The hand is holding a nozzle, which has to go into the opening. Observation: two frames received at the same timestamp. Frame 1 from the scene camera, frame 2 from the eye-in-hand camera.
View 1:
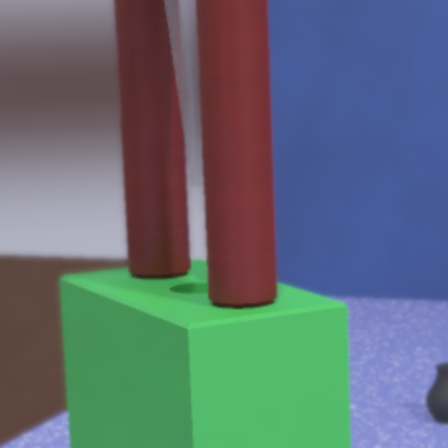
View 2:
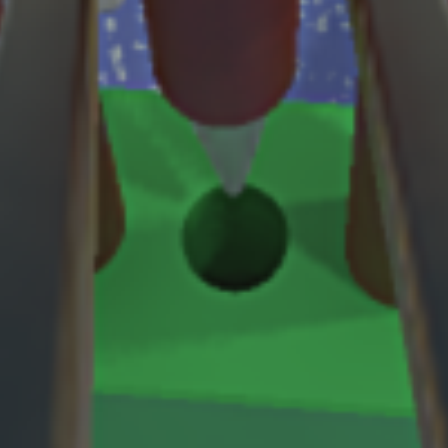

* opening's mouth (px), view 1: [199, 287]
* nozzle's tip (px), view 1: [196, 184]
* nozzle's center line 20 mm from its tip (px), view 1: [192, 74]
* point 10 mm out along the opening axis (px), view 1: [197, 234]
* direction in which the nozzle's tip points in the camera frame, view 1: [0.03, 0.97, 0.22]
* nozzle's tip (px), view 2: [233, 184]
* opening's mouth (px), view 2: [235, 237]
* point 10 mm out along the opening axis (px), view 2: [233, 212]
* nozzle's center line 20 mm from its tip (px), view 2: [229, 124]
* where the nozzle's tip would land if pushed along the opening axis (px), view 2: [237, 234]
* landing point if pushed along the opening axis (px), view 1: [201, 287]

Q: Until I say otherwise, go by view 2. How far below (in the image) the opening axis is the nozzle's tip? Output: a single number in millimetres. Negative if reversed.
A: -0.3

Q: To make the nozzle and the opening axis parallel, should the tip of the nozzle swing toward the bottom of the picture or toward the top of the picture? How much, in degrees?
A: up, 0.1°

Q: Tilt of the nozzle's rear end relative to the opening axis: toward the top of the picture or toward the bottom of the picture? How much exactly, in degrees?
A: up, 0.1°
